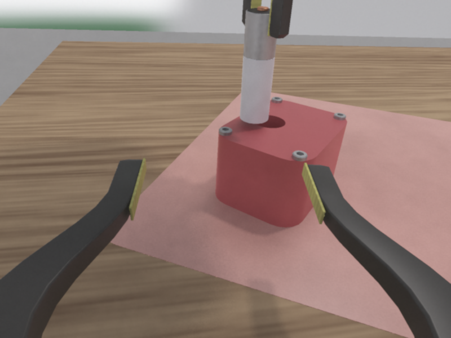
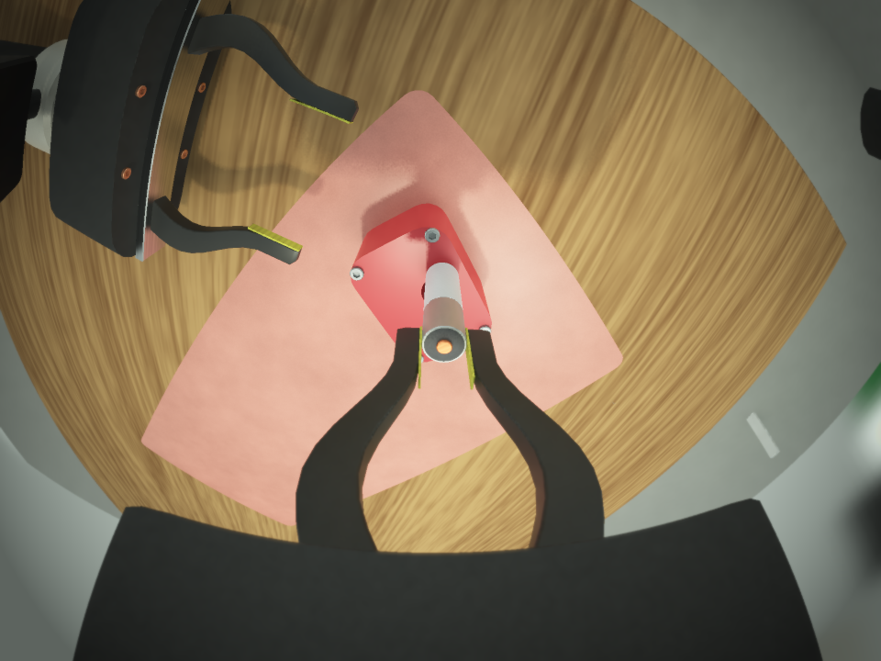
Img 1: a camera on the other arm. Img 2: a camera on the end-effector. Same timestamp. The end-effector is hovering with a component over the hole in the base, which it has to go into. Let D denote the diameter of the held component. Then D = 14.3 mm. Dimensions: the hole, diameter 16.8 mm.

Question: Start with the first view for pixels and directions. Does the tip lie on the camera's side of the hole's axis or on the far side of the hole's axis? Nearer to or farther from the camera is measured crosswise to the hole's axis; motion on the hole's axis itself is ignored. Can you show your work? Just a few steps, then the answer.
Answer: The first view: tip at (253, 118), hole at (269, 121)
The second view: tip at (442, 277), hole at (439, 292)
Let g be the gap along the axis, d the offset away from the first view's camera, and s the offset to the right in the first view
s ≈ -7.8 mm
In the first view it looks 0.8 mm out along the axis: 0.92 g + 0.39 d + 0.01 s = 0.8
In the second view it looks 1.4 mm across the axis (right is positive): 0.76 d - 0.65 s = 1.4
Solving: g = 3.0 mm, d = -4.8 mm
Answer: camera's side
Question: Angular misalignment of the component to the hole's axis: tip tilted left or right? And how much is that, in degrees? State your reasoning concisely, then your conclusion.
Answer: Tip at (253, 118)
50 mm back along its center line: (262, 10)
If it were straight, that would be at (265, 9)
The difference has a component of 2.6 px left
At about 2.36 px/mm, that's 2.6 / 2.36 = 1.1 mm
Its rear end leans asin(1.1 / 50) = 1° that way, so its tip points right
Answer: 1° right
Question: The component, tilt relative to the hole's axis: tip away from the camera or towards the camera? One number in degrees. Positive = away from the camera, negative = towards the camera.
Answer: 3
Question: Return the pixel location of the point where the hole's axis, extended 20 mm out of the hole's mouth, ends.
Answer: (274, 83)
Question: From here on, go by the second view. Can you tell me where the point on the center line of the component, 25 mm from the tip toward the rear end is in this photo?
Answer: (443, 305)
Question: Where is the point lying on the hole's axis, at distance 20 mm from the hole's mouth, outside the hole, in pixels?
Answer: (441, 316)
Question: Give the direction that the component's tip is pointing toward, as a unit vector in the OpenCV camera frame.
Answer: [-0.01, -0.55, 0.83]
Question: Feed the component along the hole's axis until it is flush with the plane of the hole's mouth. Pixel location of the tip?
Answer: (441, 274)
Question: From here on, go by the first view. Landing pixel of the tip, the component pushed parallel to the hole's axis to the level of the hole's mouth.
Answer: (253, 123)
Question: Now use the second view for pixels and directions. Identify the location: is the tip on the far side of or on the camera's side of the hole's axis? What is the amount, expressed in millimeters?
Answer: 9.0 mm to the camera's side
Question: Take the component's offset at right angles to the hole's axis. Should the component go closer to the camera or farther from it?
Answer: Farther
